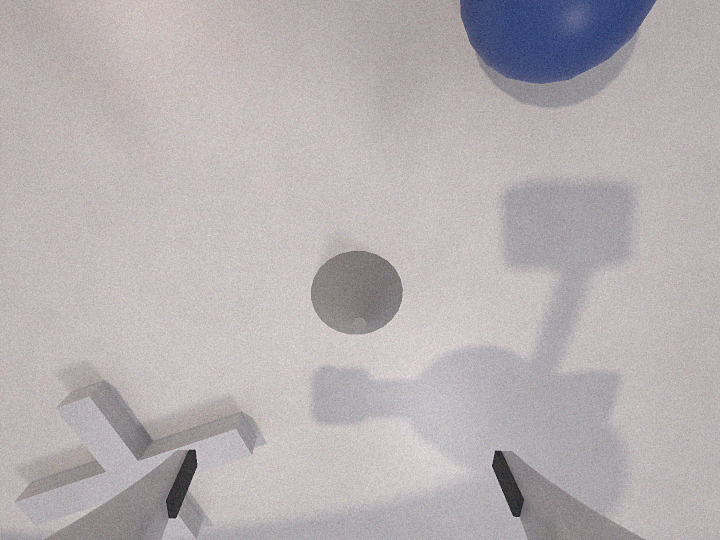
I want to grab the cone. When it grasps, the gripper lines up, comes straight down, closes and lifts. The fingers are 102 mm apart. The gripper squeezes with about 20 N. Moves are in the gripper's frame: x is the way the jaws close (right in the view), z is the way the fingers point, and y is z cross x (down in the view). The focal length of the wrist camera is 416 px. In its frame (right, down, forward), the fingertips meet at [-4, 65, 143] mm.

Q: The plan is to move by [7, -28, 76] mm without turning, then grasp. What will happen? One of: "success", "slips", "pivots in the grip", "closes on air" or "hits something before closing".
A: slips

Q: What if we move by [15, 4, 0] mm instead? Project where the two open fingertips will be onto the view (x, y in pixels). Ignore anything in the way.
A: [243, 466] and [532, 467]

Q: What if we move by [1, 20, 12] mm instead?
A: [213, 472] and [476, 473]

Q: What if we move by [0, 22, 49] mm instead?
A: [235, 412] and [451, 414]

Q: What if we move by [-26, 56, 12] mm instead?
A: [154, 539] and [402, 537]

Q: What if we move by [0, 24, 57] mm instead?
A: [239, 404] and [446, 406]

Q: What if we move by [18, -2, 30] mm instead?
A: [266, 395] and [511, 397]

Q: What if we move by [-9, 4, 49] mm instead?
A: [212, 379] and [436, 382]

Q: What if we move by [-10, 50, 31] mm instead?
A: [207, 489] and [431, 489]
